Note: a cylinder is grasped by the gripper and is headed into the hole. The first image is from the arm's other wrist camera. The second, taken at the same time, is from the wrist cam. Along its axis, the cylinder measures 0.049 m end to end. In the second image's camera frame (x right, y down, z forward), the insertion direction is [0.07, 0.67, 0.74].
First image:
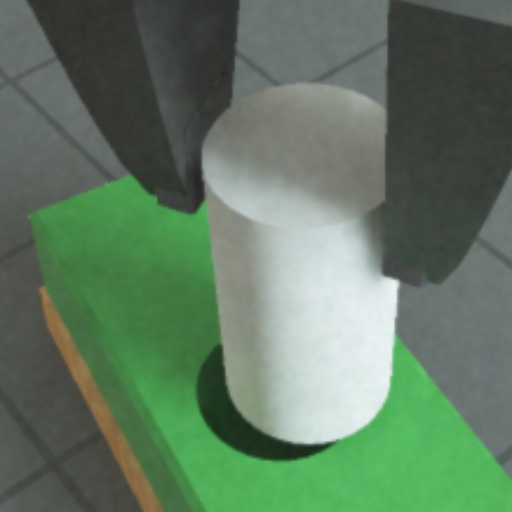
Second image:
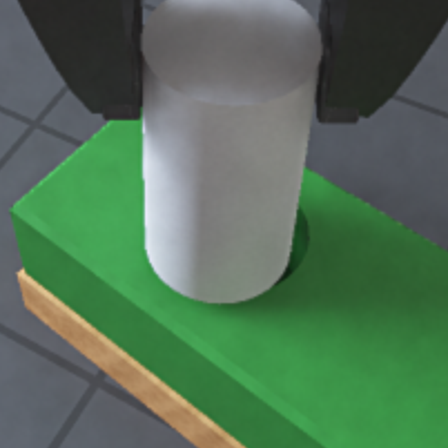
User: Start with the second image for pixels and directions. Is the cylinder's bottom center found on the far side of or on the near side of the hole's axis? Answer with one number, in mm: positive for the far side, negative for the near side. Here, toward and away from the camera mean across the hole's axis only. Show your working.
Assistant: The second image: bottom at (217,241), hole at (236,230)
The first image: bottom at (307,372), hole at (278,388)
Let g be the gap along the axis, d the offset away from the second image's camera, and s the offset to the right in the second image
s ≈ -3.3 mm
In the second image it looks -2.1 mm out along the axis: 0.57 g + 0.82 d + 0.01 s = -2.1
In the first image it looks 2.7 mm out along the axis: 0.56 g - 0.76 d + 0.34 s = 2.7
Solving: g = 1.8 mm, d = -3.7 mm
Final answer: -3.7

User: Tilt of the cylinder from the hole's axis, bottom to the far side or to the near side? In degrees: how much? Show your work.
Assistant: Bottom at (217,241)
30 mm back along its center line: (225,128)
If it were straight, that would be at (220,131)
The difference has a component of 3.7 px to the far side
At about 4.9 px/mm, that's 3.7 / 4.9 = 0.8 mm
Its upper end leans asin(0.8 / 30) = 2° that way, so its bottom points to the near side
Final answer: near side, 2°

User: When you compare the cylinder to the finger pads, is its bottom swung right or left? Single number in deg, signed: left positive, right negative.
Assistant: 2

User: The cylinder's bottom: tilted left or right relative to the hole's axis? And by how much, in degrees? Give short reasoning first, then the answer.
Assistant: Bottom at (217,241)
30 mm back along its center line: (225,128)
If it were straight, that would be at (220,131)
The difference has a component of 5.1 px right
At about 6.5 px/mm, that's 5.1 / 6.5 = 0.8 mm
Its upper end leans asin(0.8 / 30) = 2° that way, so its bottom points left
Final answer: left, 2°
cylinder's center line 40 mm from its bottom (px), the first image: (304,198)
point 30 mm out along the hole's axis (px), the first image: (279,265)
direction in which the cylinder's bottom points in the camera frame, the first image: [0.10, 0.66, 0.74]
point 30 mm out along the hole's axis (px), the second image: (241,121)
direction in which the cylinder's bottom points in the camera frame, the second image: [0.04, 0.69, 0.72]
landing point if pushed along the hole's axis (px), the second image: (217,247)
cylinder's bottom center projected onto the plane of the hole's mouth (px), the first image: (307,378)
